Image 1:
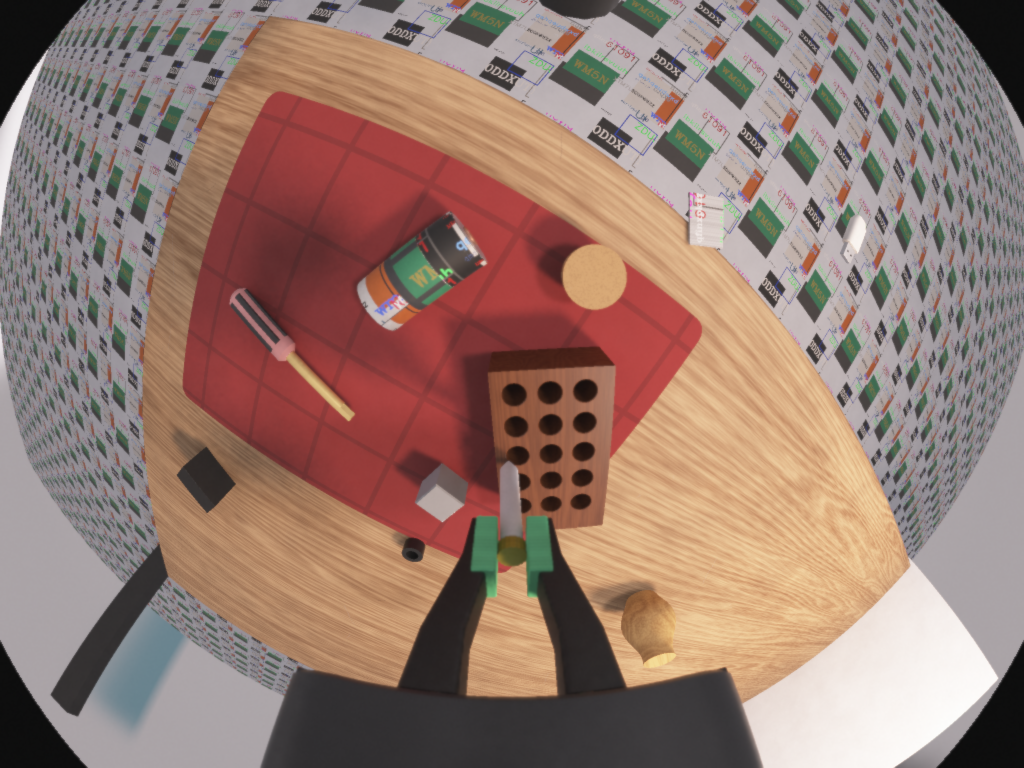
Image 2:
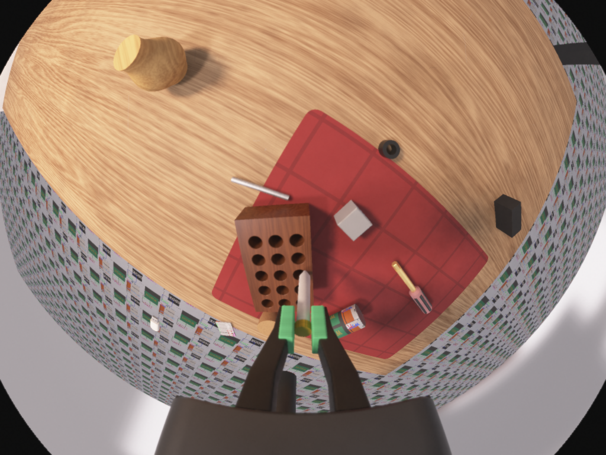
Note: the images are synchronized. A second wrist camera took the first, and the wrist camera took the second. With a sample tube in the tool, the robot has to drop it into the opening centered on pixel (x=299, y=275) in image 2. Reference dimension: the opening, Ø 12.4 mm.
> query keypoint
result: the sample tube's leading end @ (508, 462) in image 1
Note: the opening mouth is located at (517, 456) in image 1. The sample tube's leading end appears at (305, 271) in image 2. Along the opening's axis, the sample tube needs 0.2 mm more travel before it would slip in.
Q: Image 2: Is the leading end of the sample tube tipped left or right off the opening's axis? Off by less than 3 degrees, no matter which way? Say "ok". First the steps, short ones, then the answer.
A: Leading end at (305, 271)
50 mm back along its center line: (303, 311)
If it were straight, that would be at (305, 310)
The difference has a component of 2.0 px left
At about 1.39 px/mm, that's 2.0 / 1.39 = 1.4 mm
Its back end leans asin(1.4 / 50) = 2° that way, so its leading end points right
So: ok

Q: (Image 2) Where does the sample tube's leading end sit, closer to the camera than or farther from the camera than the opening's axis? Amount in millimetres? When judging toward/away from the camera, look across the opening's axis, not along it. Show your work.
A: Image 2: leading end at (305, 271), opening at (299, 275)
Image 1: leading end at (508, 462), opening at (517, 456)
Let g be the gap along the axis, d the offset away from image 2's camera, and s the offset to the right in image 2
s ≈ 4.9 mm
In image 2 it looks -3.5 mm out along the axis: 0.59 g + 0.81 d - 0.02 s = -3.5
In image 1 it looks 3.6 mm out along the axis: 0.54 g - 0.84 d - 0.03 s = 3.6
Solving: g = 0.2 mm, d = -4.3 mm
So: closer, 4.3 mm

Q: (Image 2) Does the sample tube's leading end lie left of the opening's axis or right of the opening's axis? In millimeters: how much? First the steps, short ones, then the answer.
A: Leading end at (305, 271), opening at (299, 275)
Gap along the axis ≈ 0.2 mm
Pushed straight in, it lands at (305, 271)
Its miss has a component of 5.3 px right
Scale that way ≈ 1.09 px/mm
Offset = 5.3 / 1.09 = 4.9 mm
So: right, 4.9 mm

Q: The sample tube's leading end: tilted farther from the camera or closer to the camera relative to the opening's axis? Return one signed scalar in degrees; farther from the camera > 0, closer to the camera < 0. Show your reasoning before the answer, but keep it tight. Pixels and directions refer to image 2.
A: If it were straight, the sample tube would be seen about 35° from end-on
It's seen about 36° from end-on
Its back end leans 36 - 35 = 1° farther from the camera, so its leading end points closer to the camera
So: -1

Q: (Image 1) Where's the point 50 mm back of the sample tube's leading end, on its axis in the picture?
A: (511, 525)

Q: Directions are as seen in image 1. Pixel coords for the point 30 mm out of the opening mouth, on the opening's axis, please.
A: (518, 490)

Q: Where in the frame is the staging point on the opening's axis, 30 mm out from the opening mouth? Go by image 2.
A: (299, 296)

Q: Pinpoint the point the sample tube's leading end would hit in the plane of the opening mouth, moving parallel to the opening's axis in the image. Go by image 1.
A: (508, 462)
